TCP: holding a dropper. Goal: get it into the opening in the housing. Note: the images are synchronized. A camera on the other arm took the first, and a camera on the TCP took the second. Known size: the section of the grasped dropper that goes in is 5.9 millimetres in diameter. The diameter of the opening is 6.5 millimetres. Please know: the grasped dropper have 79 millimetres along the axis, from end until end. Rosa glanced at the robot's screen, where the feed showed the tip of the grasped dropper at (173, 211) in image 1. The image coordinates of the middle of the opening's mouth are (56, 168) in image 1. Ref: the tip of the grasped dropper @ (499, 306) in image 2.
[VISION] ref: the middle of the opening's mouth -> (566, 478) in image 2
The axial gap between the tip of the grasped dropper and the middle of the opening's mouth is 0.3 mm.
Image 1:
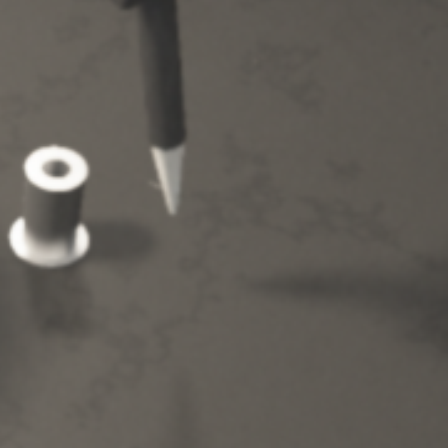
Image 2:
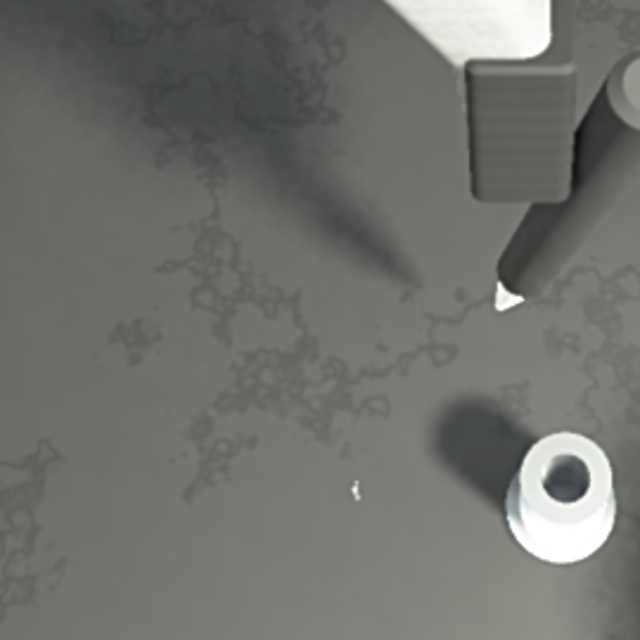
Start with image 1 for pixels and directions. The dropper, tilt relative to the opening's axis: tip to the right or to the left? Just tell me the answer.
right
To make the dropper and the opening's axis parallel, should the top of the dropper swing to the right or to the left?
right
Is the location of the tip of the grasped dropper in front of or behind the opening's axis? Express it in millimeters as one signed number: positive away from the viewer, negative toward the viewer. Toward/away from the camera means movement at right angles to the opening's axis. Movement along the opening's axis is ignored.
-8.0
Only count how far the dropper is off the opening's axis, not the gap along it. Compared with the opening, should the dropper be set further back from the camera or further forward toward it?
Further back
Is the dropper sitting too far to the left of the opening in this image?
No
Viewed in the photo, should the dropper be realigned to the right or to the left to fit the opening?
Left
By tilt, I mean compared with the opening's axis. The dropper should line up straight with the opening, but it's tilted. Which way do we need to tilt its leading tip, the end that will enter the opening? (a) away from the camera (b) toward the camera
b
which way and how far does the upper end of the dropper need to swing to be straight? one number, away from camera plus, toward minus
+3.4°
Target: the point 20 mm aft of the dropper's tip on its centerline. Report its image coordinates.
(167, 137)
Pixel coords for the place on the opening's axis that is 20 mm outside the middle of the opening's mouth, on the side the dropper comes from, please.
(64, 91)
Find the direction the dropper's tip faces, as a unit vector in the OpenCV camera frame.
[0.21, 0.67, 0.71]
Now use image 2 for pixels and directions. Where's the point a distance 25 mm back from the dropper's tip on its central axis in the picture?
(531, 261)
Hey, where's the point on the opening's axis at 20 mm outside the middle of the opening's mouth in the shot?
(572, 445)
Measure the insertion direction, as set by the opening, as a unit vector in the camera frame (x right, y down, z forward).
[0.00, 0.42, 0.91]
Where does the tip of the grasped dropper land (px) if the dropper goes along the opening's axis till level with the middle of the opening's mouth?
(499, 306)
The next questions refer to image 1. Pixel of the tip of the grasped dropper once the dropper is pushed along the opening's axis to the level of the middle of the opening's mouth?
(173, 212)
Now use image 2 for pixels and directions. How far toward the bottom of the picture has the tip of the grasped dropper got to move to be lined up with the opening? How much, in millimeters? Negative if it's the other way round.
+23.6
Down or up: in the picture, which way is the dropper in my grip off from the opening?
up
